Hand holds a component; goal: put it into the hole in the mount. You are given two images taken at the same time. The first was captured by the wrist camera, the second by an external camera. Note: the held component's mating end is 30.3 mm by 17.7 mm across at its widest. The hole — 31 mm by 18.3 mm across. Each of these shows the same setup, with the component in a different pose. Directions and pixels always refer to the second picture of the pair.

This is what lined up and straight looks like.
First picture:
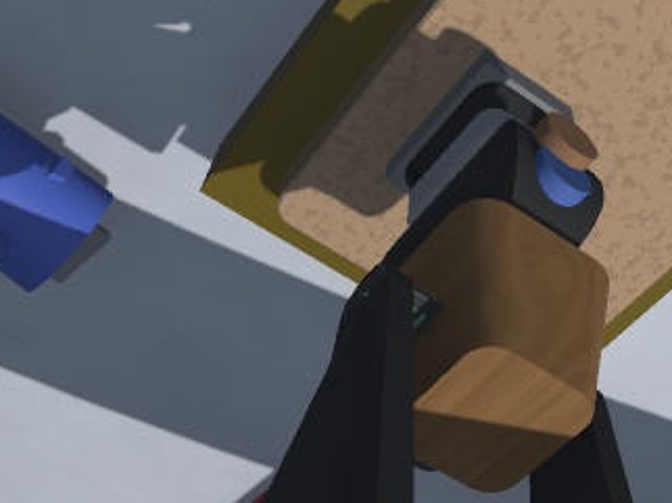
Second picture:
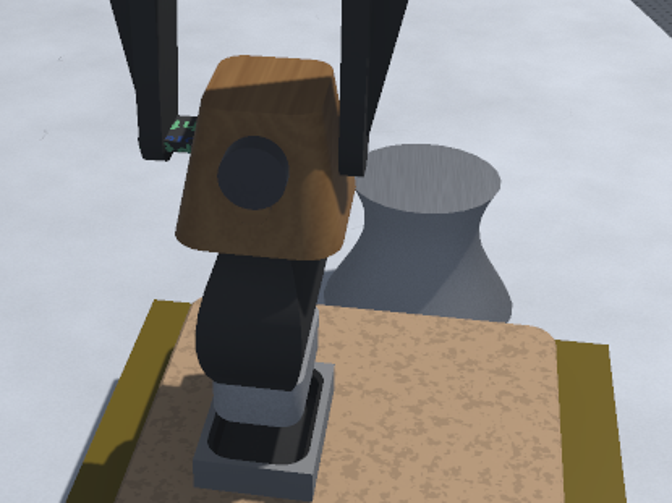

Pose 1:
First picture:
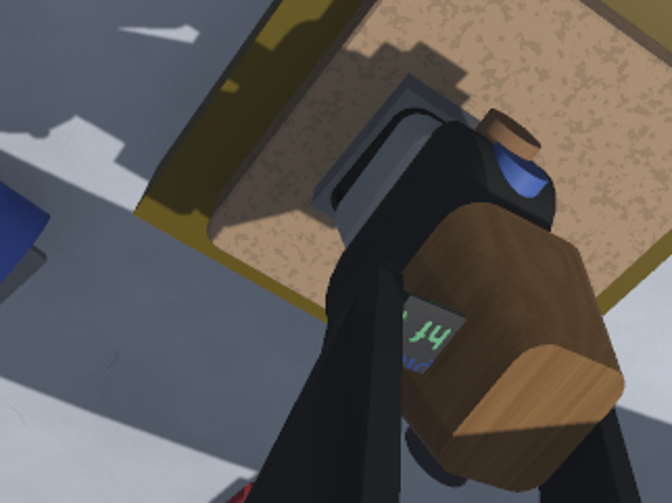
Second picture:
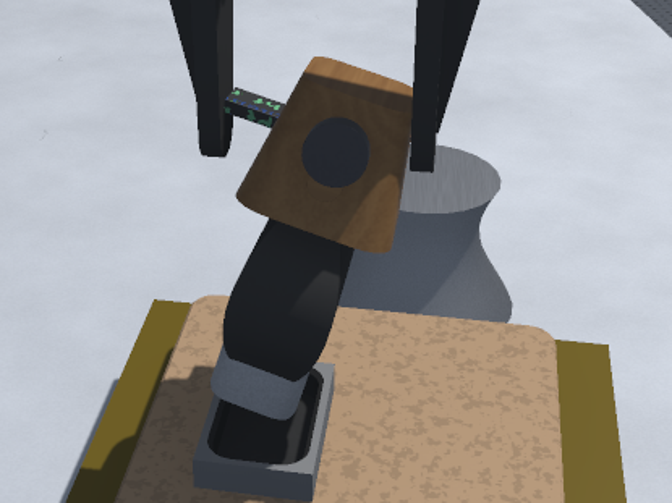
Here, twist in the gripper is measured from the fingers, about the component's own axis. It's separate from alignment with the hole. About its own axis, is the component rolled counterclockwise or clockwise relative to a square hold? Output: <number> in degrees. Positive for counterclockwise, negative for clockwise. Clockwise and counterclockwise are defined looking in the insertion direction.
0
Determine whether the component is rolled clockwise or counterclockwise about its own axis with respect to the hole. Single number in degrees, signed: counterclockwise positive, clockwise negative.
-2
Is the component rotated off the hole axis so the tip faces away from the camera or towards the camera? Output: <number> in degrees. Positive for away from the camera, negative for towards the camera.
-9
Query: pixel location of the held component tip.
(259, 378)
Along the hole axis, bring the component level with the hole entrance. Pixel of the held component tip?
(259, 400)

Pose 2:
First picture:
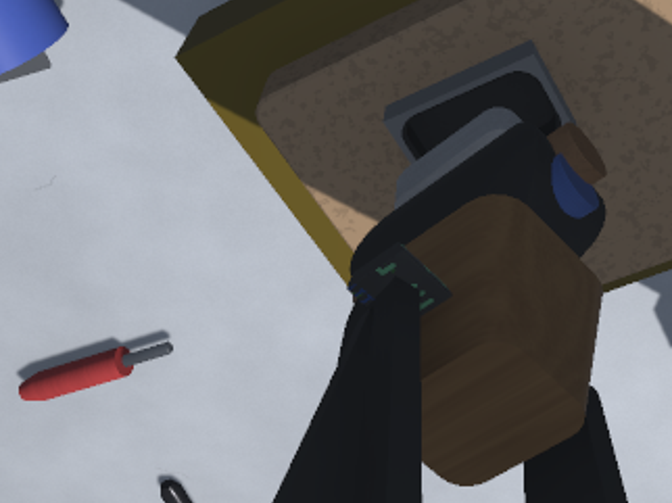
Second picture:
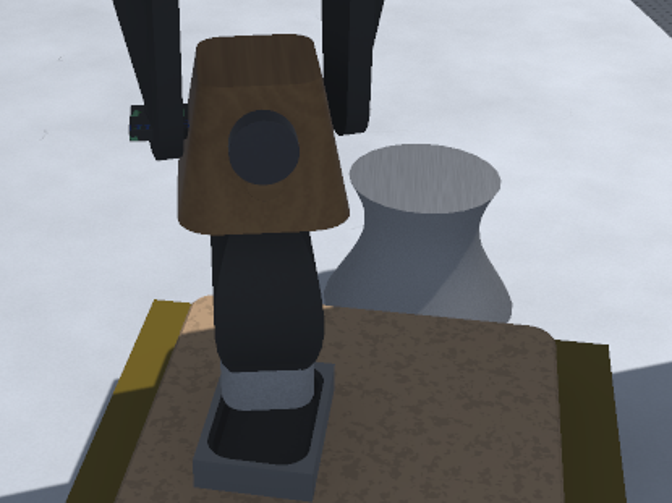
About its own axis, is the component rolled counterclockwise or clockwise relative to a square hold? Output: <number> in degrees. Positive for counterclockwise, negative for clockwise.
-13
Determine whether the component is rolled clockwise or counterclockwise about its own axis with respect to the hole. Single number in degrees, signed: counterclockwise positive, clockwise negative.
13
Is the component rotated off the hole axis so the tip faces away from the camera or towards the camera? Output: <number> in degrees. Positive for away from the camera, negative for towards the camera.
-2
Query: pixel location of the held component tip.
(264, 365)
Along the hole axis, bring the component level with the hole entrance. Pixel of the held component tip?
(264, 416)

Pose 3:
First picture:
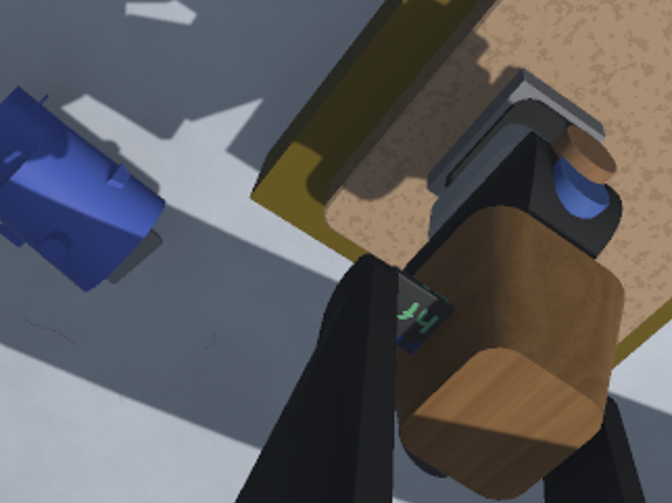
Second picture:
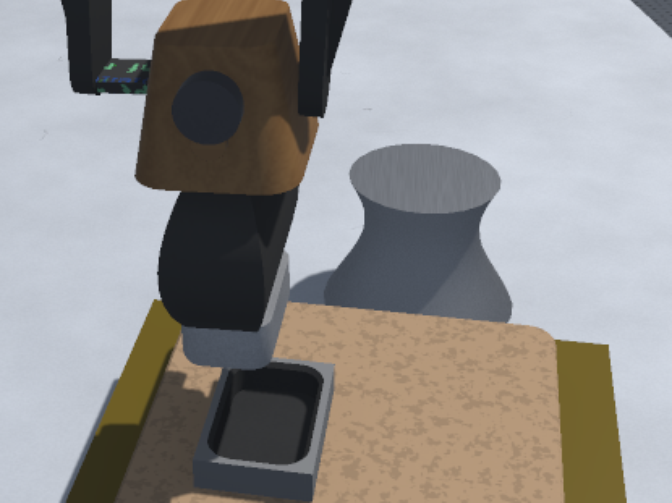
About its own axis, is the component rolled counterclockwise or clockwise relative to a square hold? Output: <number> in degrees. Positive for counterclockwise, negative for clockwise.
0
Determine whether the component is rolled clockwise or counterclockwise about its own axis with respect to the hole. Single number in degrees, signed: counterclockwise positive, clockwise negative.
0
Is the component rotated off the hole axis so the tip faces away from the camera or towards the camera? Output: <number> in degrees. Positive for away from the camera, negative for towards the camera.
-1
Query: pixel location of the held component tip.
(238, 325)
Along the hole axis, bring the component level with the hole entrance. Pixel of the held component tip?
(239, 399)

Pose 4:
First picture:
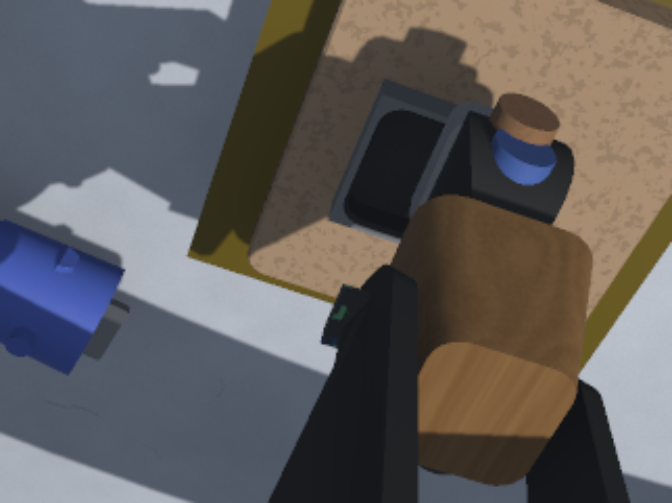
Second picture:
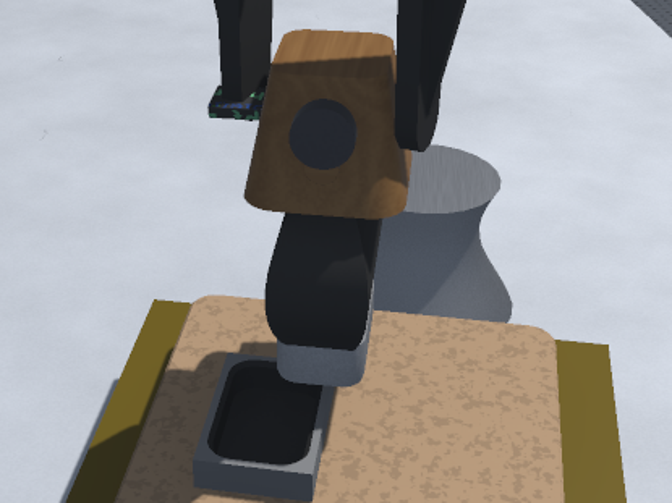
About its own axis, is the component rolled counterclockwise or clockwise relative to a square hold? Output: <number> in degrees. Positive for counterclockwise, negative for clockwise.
16
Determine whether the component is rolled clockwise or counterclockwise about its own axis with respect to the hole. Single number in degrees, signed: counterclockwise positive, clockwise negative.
1
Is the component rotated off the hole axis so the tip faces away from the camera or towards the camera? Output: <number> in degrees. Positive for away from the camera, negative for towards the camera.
-2
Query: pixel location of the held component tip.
(326, 345)
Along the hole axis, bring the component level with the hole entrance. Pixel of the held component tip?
(325, 375)
